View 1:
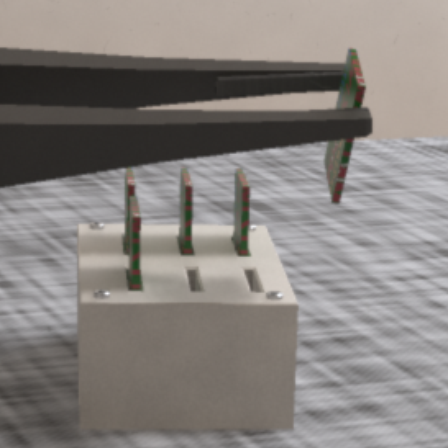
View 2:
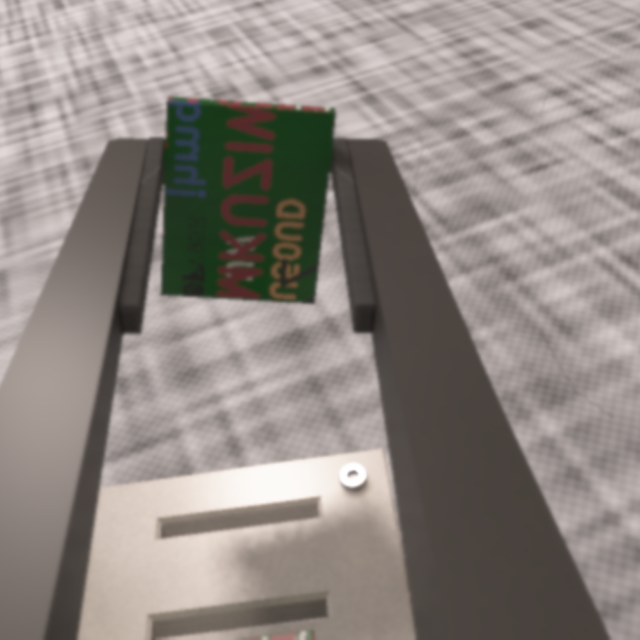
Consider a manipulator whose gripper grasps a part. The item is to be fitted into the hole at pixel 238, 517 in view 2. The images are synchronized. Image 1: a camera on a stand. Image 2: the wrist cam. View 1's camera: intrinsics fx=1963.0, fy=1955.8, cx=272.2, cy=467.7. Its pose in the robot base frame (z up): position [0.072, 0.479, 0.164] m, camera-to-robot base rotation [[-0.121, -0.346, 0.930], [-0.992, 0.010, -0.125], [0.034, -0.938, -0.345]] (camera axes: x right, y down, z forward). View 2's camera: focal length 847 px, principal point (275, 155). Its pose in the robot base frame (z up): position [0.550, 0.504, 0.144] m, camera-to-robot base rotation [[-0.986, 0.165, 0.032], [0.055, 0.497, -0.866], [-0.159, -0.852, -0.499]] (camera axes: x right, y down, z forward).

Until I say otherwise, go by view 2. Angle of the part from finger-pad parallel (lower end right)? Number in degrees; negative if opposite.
-4

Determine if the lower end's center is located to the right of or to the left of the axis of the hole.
Right

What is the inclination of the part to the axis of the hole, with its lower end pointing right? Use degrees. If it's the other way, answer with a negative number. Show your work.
Lower end at (238, 297)
30 mm back along its center line: (251, 117)
If it were straight, that would be at (198, 130)
The difference has a component of 55.2 px right
At about 7.11 px/mm, that's 55.2 / 7.11 = 7.8 mm
Its tail end leans asin(7.8 / 30) = 15° that way, so its lower end points left
Answer: -15

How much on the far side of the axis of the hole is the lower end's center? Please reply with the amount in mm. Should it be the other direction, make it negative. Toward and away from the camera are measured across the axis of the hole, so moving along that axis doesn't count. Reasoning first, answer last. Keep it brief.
View 2: lower end at (238, 297), hole at (238, 517)
View 1: lower end at (331, 182), hole at (252, 279)
Let g be the gap along the axis, d the offset away from view 2's camera, and s the offset to the right in view 2
s ≈ 8.4 mm
In view 2 it looks 30.3 mm out along the axis: 0.62 g + 0.79 d - 0.04 s = 30.3
In view 1 it looks 25.4 mm out along the axis: 0.97 g + 0.07 d - 0.24 s = 25.4
Solving: g = 27.0 mm, d = 17.6 mm
Answer: +17.6

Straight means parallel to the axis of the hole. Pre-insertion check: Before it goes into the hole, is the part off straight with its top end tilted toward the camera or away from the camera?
Its top end is tilted 5° away from the camera.

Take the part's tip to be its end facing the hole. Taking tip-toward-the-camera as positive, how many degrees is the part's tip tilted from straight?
5 degrees

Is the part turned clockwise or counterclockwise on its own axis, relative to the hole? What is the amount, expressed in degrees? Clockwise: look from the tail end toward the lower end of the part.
Clockwise, 1°
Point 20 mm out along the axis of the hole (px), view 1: (255, 204)
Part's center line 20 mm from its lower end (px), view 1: (347, 111)
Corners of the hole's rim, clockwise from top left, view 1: (243, 267), (253, 267), (262, 291), (251, 291)
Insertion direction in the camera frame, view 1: [-0.03, 0.94, 0.34]
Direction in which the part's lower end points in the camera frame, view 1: [-0.18, 0.82, 0.54]
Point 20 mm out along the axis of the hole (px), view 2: (212, 427)
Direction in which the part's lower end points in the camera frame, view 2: [-0.08, 0.92, 0.38]
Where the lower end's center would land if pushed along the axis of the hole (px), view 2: (266, 417)
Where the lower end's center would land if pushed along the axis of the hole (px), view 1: (326, 284)
